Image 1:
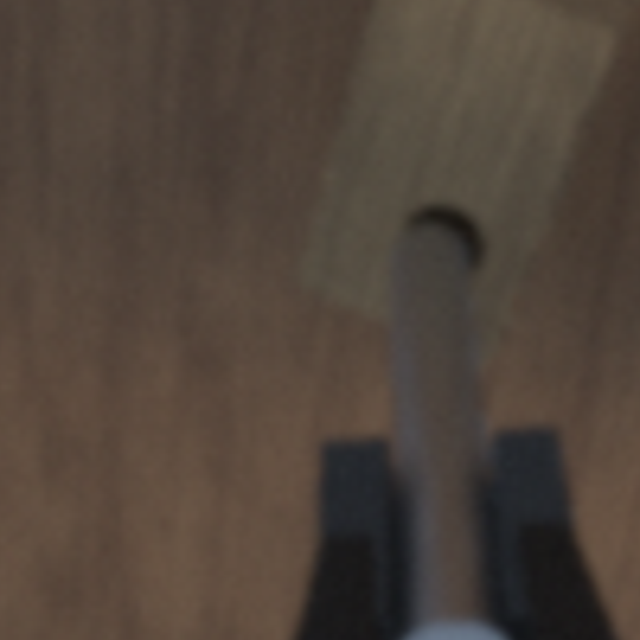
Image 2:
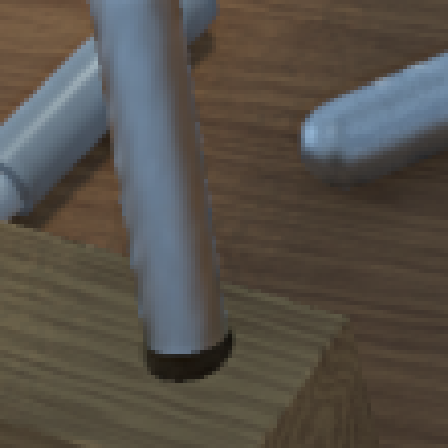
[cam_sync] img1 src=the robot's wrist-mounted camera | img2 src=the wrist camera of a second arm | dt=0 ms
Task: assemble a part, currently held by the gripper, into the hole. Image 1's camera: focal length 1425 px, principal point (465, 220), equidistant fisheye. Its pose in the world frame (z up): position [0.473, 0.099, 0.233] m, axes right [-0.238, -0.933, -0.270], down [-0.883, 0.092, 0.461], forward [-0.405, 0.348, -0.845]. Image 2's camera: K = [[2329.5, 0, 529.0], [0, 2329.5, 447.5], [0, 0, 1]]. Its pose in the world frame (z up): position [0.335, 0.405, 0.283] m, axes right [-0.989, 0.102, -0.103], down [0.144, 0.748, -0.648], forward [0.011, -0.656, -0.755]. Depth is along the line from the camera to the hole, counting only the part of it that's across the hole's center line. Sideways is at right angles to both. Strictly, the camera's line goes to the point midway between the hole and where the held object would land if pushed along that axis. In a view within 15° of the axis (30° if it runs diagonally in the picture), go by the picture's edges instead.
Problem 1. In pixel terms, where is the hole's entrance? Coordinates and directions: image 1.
(443, 242)
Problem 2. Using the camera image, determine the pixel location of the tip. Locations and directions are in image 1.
(428, 258)
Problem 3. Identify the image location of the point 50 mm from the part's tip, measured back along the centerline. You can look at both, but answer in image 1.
(441, 464)
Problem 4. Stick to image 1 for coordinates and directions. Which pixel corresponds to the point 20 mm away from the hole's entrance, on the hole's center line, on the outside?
(403, 310)
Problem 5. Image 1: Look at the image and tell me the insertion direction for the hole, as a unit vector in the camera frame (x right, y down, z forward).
[0.27, -0.46, 0.85]
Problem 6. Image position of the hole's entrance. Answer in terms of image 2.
(187, 346)
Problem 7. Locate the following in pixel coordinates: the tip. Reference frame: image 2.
(185, 334)
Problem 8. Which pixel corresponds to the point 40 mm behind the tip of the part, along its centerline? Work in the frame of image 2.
(143, 59)
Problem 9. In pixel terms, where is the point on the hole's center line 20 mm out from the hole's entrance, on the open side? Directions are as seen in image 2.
(155, 243)
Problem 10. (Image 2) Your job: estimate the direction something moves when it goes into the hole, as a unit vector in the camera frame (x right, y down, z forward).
[0.10, 0.65, 0.75]
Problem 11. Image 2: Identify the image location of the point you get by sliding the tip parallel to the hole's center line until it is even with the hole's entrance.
(191, 353)
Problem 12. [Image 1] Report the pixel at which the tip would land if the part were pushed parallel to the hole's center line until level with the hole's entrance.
(435, 246)
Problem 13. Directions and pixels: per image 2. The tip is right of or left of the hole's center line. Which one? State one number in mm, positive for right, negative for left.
0.2
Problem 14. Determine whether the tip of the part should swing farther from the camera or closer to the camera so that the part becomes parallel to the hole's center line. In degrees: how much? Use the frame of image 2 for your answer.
farther, 17°
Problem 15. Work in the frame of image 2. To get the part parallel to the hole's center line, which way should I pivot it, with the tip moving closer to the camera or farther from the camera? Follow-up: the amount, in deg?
farther, 17°
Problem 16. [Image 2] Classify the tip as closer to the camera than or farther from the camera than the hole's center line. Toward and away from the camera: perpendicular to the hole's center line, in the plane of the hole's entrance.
closer
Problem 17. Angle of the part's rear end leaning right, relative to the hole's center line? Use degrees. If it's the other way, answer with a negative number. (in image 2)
8
